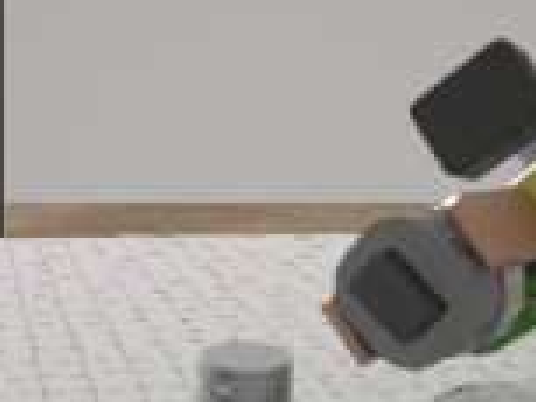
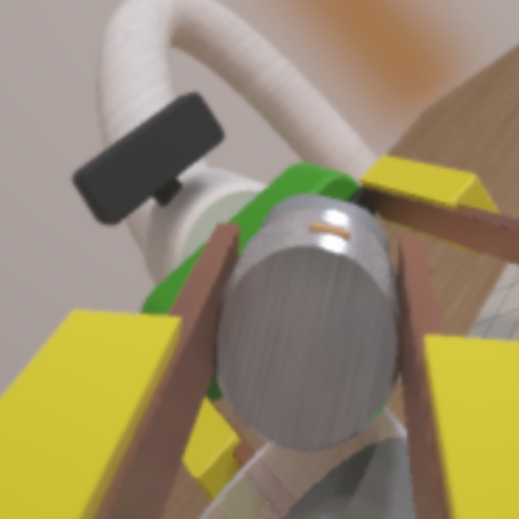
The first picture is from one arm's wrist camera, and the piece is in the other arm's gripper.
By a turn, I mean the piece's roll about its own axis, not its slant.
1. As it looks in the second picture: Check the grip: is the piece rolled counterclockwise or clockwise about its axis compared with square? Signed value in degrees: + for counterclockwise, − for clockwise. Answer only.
-10

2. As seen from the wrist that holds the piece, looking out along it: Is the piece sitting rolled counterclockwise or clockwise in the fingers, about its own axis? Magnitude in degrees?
10° clockwise
